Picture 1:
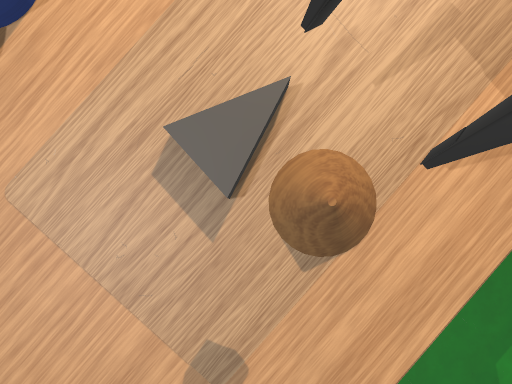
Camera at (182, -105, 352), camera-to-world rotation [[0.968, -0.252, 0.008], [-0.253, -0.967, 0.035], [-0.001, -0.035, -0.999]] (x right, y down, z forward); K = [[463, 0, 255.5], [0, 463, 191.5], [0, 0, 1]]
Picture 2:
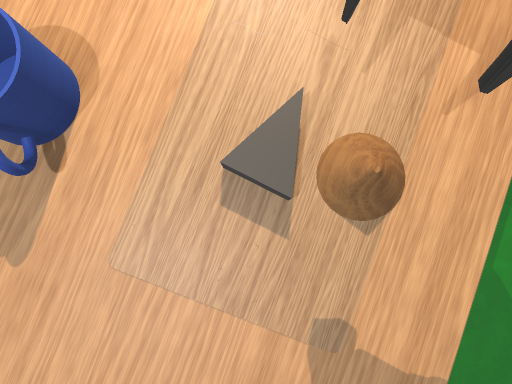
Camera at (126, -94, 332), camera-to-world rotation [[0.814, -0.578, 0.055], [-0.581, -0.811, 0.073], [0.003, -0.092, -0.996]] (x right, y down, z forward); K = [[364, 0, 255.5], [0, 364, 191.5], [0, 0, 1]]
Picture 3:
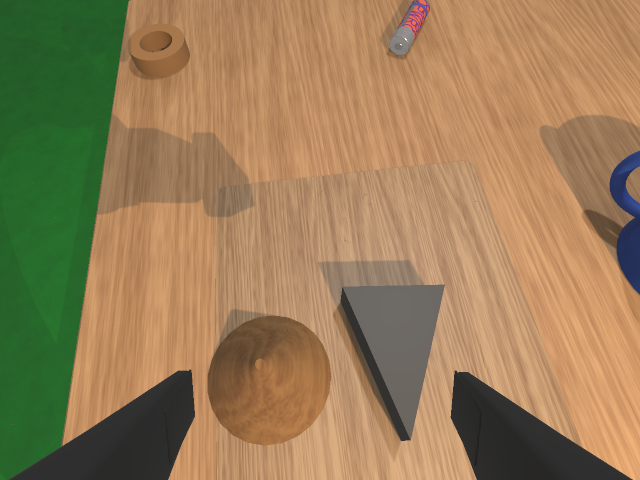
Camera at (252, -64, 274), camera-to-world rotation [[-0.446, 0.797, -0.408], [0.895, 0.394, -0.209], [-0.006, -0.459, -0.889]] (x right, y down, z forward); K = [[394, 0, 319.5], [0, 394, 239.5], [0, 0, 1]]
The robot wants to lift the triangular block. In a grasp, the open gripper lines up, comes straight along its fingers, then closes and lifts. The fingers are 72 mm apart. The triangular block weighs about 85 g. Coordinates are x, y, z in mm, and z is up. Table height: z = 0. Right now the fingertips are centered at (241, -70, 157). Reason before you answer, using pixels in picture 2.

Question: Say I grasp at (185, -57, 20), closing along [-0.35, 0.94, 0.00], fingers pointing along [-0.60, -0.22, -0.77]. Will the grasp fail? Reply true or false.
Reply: Open fingertips: (251, 128) and (320, 174)
Their height above the table: 20 mm
Way in: clear.
The fingers overlap it by 20 mm from their tips.
Width at the pads: 44 mm
Once gripped, the pads press on it about 20° from head-on.
Weight: about 85 g
Center of mass: (271, 151)
The pads can hold that.
Answer: false
